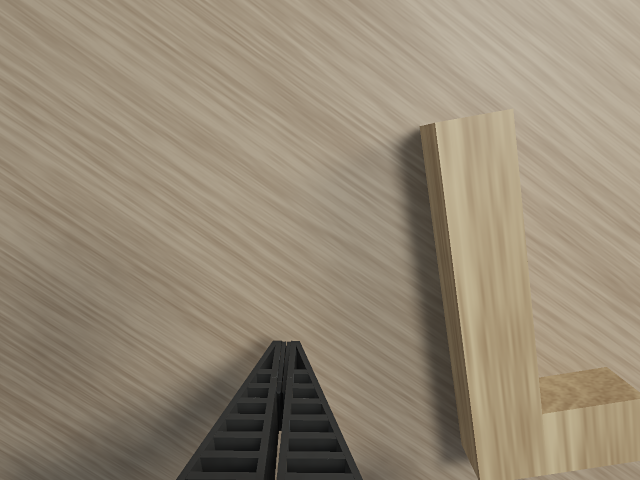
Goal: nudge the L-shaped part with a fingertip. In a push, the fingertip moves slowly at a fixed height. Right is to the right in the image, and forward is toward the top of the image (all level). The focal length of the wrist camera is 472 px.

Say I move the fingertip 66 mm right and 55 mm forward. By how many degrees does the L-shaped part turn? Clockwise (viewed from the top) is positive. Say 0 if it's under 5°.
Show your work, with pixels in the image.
The push goes from (287, 359) to (517, 178).
In the image, it goes mostly right.
The center of mass is at (505, 327).
The push's line passes above the center of mass.
Pushing right, above the center of mass, turns it clockwise.
Answer: 26
